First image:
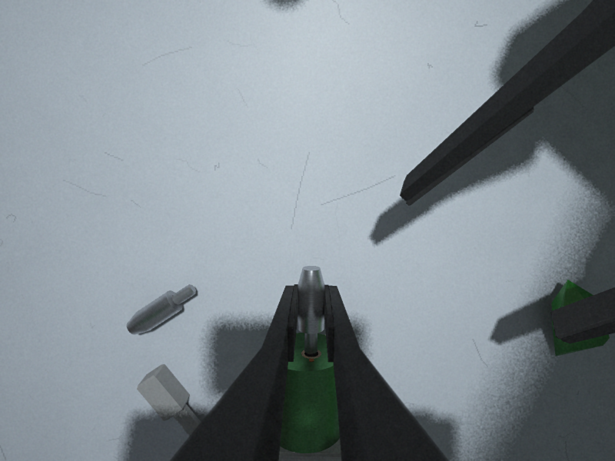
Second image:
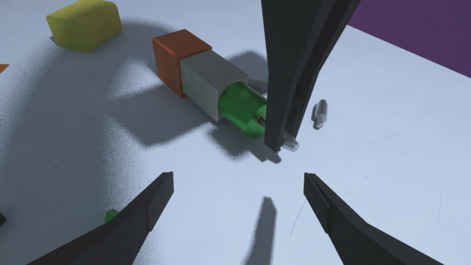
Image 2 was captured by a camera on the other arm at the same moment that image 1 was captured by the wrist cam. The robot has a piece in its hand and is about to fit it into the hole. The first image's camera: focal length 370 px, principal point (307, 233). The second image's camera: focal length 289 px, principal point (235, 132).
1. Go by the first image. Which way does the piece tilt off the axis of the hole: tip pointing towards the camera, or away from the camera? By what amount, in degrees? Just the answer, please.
0 degrees
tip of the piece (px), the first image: (310, 352)
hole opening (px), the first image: (311, 353)
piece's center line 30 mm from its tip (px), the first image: (311, 284)
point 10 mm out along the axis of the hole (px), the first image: (311, 331)
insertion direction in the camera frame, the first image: [0.00, 0.98, 0.19]
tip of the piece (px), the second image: (260, 120)
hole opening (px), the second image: (260, 119)
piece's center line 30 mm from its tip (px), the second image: (288, 142)
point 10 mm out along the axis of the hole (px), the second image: (269, 126)
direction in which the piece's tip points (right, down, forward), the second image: [-0.63, -0.55, 0.54]
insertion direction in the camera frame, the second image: [-0.63, -0.55, 0.54]
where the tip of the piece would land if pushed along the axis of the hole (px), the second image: (260, 120)
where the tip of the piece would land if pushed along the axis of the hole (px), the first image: (310, 352)
